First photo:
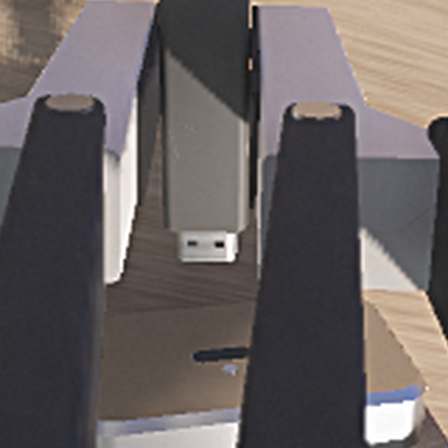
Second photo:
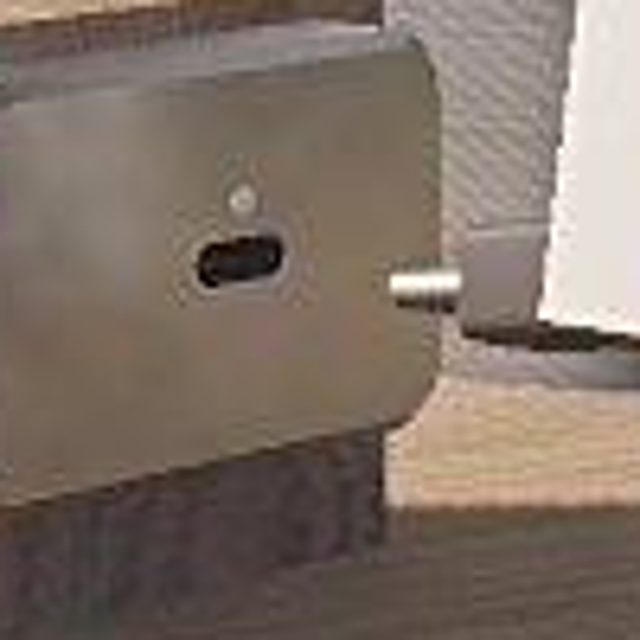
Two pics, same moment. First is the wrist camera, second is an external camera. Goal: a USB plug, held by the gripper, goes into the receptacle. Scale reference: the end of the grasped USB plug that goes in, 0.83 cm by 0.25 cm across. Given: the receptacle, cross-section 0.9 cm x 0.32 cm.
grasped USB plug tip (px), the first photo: (206, 257)
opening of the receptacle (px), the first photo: (223, 354)
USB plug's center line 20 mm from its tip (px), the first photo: (205, 136)
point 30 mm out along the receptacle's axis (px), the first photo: (228, 162)
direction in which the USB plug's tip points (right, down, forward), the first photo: [-0.01, 0.87, 0.50]
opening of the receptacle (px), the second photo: (240, 260)
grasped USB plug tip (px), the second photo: (425, 295)
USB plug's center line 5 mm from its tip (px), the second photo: (482, 291)
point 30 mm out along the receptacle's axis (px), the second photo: (565, 306)
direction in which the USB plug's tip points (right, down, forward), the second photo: [-0.82, 0.08, 0.57]
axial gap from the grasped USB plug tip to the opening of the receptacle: 15.2 mm
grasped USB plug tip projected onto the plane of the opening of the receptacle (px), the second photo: (265, 272)
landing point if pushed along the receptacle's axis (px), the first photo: (204, 351)
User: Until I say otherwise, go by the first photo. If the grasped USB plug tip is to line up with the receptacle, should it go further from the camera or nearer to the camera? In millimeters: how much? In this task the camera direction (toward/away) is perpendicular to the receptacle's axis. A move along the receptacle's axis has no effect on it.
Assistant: 0.6 mm nearer
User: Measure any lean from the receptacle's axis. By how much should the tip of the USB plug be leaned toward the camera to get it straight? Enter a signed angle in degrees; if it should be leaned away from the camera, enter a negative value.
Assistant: 9.7°
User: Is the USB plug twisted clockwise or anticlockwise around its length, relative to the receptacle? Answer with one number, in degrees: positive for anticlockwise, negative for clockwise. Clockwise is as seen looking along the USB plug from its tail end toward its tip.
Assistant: -13.9
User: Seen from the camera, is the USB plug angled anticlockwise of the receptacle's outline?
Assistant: No
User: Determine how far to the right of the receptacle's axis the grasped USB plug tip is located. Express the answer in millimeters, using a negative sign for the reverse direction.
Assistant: -2.7
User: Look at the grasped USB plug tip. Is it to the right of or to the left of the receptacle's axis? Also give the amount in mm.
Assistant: 2.7 mm left
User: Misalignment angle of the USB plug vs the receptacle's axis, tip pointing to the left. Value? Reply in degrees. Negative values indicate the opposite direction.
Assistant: -1.1
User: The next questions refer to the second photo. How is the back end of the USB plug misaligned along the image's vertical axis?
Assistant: Tilted up
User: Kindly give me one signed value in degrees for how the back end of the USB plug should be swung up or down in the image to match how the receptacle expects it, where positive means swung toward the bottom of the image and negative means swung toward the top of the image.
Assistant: +9.7°
